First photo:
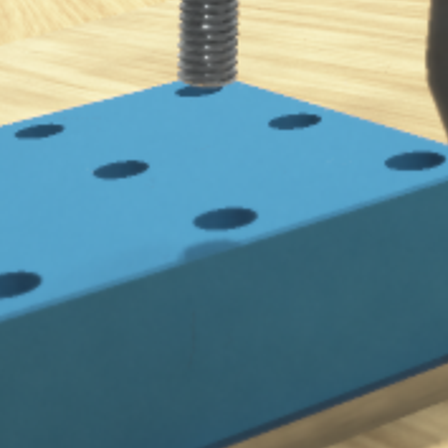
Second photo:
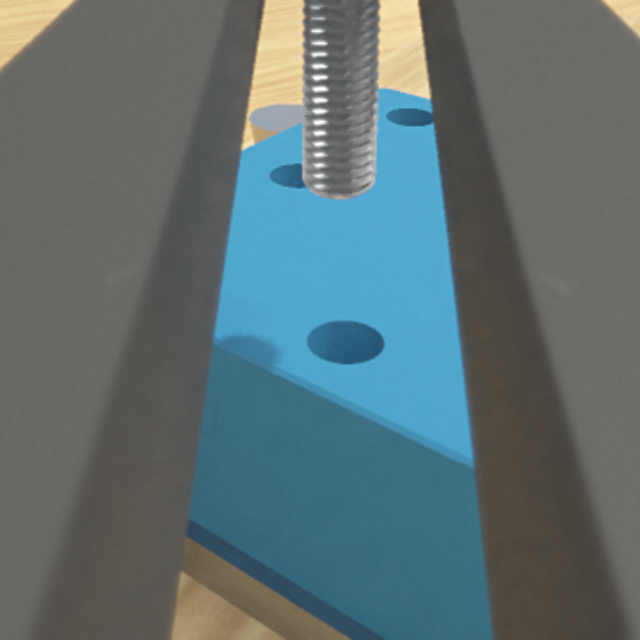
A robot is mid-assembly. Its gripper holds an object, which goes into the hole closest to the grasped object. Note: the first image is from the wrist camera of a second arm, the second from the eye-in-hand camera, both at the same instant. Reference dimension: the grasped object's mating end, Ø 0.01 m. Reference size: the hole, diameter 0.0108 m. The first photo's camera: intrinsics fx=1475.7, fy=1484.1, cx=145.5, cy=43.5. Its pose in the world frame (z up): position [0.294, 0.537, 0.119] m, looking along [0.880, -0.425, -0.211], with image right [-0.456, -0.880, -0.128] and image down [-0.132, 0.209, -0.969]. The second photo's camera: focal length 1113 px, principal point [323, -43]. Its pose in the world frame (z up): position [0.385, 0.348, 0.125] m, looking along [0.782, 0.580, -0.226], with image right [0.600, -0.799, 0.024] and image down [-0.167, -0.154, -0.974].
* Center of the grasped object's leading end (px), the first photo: [207, 78]
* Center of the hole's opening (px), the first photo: [225, 218]
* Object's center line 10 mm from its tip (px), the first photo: [208, 18]
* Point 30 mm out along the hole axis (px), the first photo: [203, 42]
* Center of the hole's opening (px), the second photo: [345, 341]
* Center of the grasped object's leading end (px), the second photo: [339, 179]
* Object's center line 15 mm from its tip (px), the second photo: [340, 80]
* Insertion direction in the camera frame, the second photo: [-0.02, 0.97, 0.23]
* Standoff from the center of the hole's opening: 24 mm
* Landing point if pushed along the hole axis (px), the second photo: [334, 343]
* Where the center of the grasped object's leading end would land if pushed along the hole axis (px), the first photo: [224, 222]

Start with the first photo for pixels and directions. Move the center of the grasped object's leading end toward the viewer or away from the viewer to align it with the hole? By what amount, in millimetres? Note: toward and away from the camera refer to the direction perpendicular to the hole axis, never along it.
2 mm away

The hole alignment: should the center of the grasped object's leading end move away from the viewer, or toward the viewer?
Away

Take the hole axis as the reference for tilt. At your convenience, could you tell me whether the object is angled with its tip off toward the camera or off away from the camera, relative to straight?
Away

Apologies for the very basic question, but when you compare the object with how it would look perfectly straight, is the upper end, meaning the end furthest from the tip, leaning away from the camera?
No

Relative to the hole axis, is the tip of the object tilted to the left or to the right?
Left
